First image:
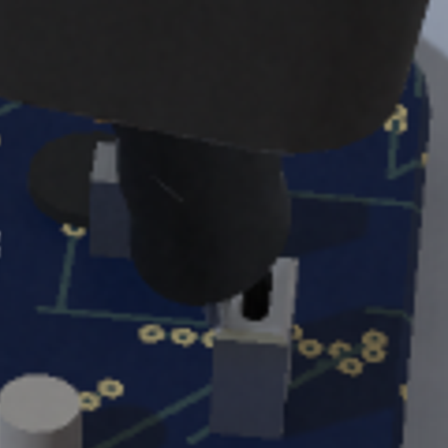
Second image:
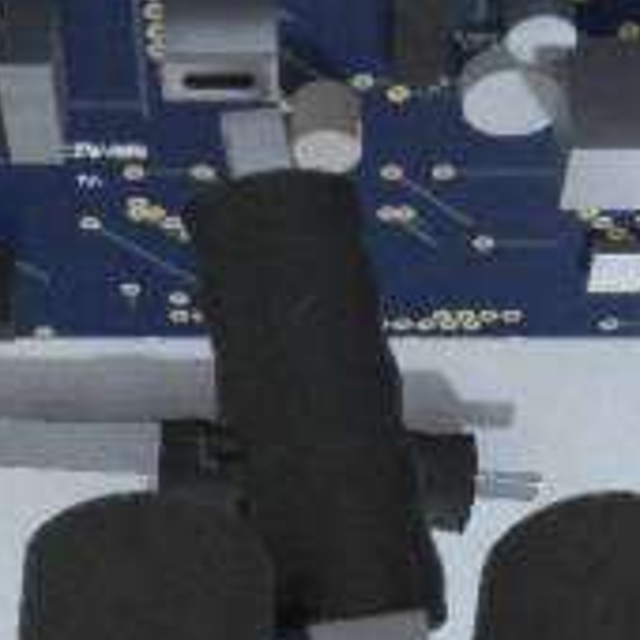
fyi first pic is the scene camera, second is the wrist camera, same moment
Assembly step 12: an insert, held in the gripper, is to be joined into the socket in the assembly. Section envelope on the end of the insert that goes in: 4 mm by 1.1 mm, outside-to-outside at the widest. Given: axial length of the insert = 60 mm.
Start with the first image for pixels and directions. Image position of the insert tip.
[221, 299]
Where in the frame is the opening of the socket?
[256, 293]
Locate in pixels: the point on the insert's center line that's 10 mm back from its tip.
[203, 178]
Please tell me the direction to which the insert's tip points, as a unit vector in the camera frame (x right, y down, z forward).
[0.08, 0.57, 0.82]
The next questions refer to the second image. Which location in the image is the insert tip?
[251, 114]
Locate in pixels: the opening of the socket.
[218, 81]
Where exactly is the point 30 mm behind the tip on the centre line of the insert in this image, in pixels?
[348, 579]
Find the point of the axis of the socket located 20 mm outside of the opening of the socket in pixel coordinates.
[214, 369]
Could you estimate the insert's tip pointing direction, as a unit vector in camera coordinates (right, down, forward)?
[-0.18, -0.93, 0.31]
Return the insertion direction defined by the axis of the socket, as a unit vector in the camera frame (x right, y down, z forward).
[0.00, -0.91, 0.42]
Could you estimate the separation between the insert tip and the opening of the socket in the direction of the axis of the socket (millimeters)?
1 mm
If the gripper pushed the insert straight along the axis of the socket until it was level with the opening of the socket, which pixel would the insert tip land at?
[252, 100]
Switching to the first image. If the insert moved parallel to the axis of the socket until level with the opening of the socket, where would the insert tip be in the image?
[221, 314]
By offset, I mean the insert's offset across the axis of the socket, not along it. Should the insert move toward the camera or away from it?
away
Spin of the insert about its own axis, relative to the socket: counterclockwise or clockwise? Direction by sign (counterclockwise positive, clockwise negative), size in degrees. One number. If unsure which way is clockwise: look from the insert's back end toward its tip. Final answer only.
-6
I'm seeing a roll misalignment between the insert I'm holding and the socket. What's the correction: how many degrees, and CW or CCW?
6° CCW
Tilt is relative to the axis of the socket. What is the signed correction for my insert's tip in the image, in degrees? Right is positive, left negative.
-7°
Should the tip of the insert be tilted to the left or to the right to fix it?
The tip should be tilted to the left.
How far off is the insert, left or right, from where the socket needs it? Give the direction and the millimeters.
2 mm left
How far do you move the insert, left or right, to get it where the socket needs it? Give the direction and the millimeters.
2 mm right
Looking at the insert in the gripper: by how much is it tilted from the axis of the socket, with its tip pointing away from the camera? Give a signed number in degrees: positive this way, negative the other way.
10
